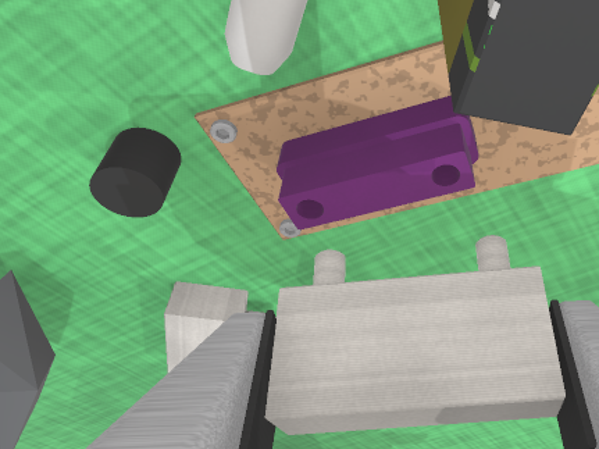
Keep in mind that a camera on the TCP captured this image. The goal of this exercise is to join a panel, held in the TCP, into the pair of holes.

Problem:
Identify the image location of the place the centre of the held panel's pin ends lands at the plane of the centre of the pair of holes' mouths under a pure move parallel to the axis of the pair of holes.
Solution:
x=408, y=189

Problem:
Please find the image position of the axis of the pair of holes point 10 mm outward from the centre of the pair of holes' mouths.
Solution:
x=375, y=224

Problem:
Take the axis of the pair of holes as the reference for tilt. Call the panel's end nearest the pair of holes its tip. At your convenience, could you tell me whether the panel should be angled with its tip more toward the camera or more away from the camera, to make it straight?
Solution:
Away

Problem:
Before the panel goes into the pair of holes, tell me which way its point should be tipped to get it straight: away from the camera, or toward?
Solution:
Away

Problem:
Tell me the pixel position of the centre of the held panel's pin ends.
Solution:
x=409, y=248

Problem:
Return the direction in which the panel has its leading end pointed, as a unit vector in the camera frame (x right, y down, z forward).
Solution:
[-0.04, -0.80, 0.60]

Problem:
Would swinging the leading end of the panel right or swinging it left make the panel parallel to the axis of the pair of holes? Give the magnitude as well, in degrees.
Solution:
Right, 1 deg

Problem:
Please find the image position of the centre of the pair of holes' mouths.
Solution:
x=376, y=192

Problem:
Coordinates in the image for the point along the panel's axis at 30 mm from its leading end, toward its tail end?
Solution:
x=415, y=397

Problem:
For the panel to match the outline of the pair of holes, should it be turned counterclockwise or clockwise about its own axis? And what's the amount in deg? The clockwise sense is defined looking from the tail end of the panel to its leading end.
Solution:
Counterclockwise, 11 deg

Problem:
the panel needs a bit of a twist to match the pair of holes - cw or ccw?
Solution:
ccw

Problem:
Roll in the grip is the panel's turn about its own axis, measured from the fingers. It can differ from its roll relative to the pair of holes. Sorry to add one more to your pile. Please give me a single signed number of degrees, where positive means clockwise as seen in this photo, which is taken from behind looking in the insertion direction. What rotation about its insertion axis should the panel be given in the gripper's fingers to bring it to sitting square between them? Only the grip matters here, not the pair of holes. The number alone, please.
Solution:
5

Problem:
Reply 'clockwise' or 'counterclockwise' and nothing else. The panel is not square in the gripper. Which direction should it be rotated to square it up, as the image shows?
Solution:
clockwise

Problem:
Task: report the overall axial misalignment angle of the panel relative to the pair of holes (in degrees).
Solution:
11 deg
